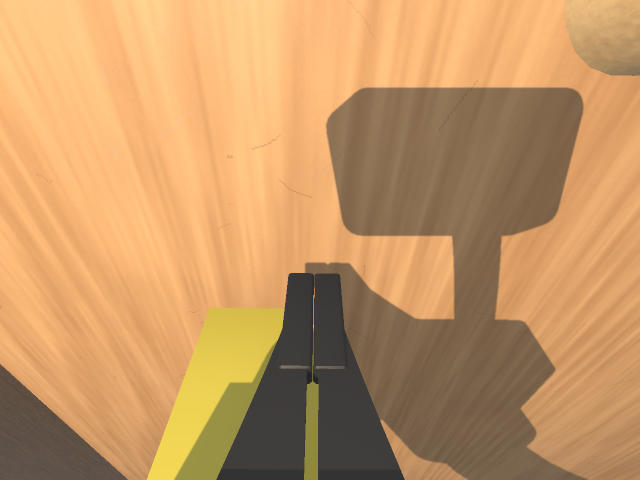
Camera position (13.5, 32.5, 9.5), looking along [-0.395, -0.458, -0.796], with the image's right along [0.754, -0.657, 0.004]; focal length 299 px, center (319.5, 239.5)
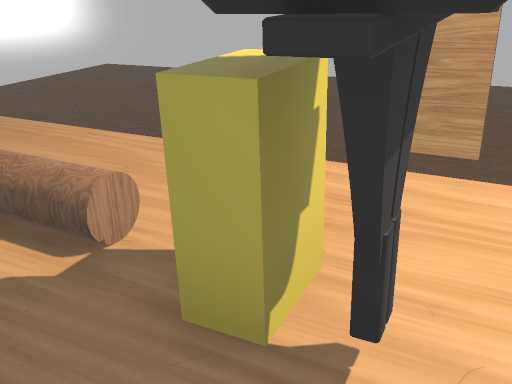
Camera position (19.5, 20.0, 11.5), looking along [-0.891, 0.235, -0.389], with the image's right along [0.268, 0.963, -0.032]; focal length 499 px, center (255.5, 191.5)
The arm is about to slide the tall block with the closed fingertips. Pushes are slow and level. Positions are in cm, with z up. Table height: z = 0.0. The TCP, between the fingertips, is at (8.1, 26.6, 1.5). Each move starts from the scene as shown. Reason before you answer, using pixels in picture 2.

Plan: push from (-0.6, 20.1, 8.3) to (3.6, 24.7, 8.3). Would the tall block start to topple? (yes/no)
Center of mass: (254, 186)
Path: (121, 76) to (267, 85)
The push is 8.3 cm up, and the edge of the base is 1.7 cm past the center of mass.
Tipping takes table friction over about 0.2, and most tables have more.
Answer: yes

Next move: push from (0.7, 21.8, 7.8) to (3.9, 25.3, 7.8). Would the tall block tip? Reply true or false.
Center of mass: (254, 186)
Path: (170, 90) to (286, 99)
The push is 7.8 cm up, and the edge of the base is 1.7 cm past the center of mass.
Tipping takes table friction over about 0.2, and most tables have more.
Answer: true
